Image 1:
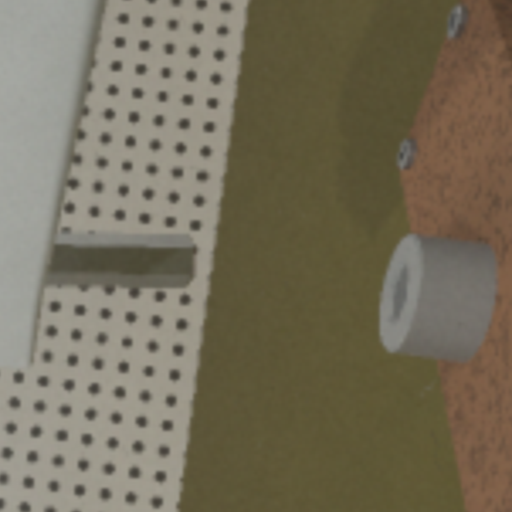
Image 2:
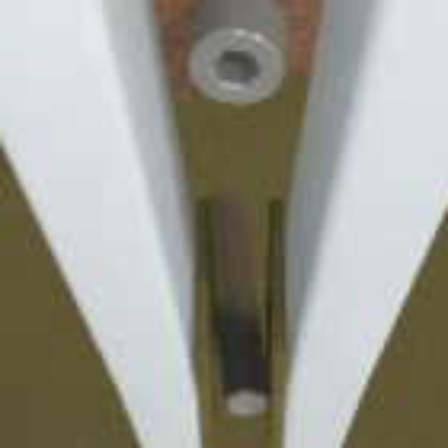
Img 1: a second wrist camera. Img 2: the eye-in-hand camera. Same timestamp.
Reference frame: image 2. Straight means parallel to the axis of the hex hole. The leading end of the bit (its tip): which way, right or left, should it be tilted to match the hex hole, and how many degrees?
Right, 9°
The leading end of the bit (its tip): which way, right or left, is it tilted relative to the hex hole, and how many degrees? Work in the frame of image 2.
Left, 9°
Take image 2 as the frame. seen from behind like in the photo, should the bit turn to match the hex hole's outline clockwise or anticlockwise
anticlockwise
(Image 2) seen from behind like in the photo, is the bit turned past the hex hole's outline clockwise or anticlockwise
clockwise
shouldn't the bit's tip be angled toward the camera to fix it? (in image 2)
yes
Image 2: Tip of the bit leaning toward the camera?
No
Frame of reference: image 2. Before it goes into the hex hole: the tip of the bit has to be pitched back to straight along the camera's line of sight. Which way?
Toward the lens
